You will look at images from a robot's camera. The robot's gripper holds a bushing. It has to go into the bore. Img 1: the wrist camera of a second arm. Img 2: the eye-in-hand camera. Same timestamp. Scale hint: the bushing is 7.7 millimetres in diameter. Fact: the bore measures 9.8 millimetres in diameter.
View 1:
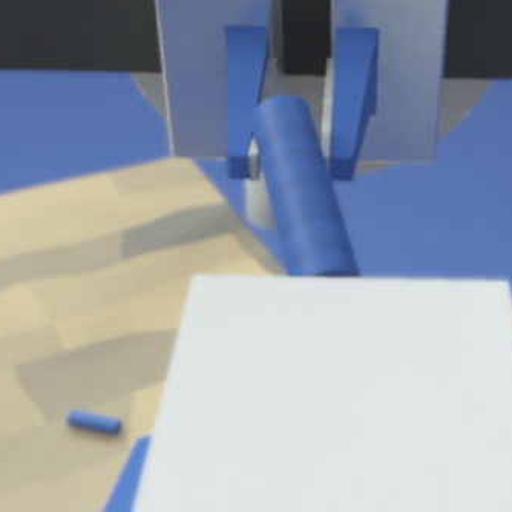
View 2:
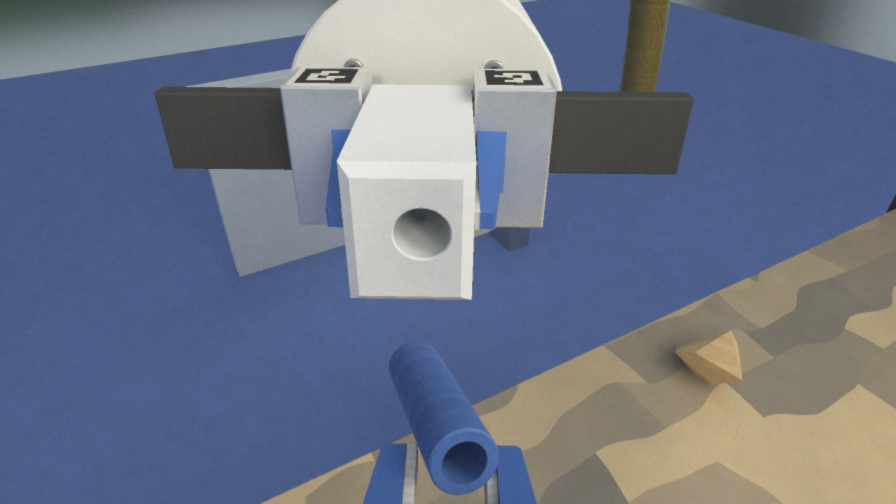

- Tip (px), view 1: (328, 289)
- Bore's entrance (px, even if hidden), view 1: (319, 379)
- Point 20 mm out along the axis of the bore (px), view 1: (327, 230)
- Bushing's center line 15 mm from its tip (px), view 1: (298, 181)
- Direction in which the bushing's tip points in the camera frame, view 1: [0.25, 0.74, -0.62]
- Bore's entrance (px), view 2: (421, 234)
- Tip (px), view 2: (414, 365)
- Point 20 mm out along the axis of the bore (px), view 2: (414, 305)
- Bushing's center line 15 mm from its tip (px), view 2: (439, 414)
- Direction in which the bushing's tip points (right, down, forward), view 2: [-0.26, -0.20, 0.94]
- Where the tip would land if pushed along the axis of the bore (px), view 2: (422, 280)
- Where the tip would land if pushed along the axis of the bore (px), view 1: (319, 458)
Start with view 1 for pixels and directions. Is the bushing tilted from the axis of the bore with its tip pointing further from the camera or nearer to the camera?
Further
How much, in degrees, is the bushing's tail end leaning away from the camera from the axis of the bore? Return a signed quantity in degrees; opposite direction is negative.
-19
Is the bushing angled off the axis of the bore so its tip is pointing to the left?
No
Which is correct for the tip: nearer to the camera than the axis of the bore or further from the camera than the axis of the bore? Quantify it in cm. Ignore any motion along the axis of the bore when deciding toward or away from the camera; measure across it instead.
Further, 0.95 cm
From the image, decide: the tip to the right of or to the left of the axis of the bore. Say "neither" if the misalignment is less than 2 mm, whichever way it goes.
neither
